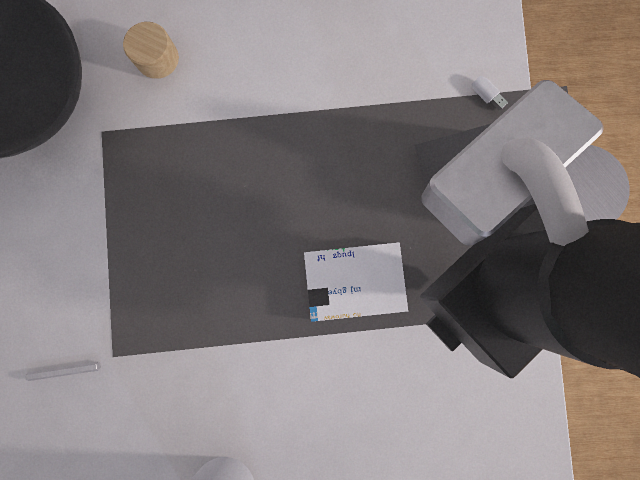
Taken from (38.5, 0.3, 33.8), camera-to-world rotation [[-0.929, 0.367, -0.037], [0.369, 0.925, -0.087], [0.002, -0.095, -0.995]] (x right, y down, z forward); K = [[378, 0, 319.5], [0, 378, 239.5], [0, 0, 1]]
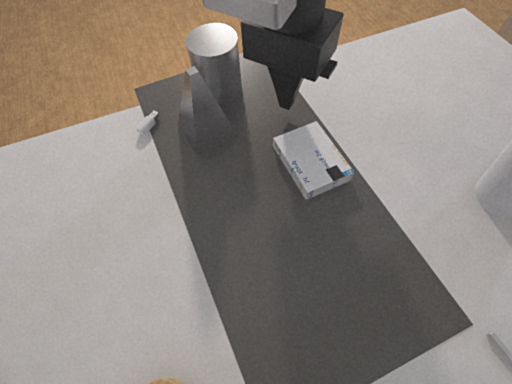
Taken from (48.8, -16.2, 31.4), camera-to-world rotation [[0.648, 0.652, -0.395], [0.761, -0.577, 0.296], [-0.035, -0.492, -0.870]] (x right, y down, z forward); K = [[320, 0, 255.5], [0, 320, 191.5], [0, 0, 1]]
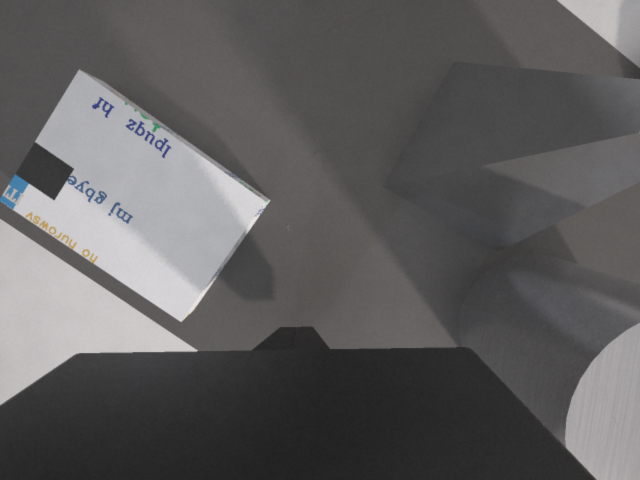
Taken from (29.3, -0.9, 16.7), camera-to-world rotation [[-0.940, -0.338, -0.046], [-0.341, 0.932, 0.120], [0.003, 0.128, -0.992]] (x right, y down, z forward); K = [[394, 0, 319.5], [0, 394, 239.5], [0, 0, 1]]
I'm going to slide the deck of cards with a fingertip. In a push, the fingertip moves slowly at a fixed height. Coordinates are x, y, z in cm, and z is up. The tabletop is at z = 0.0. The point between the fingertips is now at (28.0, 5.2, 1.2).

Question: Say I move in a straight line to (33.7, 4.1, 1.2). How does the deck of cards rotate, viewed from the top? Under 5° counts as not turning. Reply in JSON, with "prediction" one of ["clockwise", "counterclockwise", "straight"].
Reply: {"prediction": "clockwise"}

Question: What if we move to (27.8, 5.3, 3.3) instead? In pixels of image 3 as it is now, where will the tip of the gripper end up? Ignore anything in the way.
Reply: (298, 368)

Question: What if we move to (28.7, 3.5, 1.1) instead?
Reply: (295, 295)
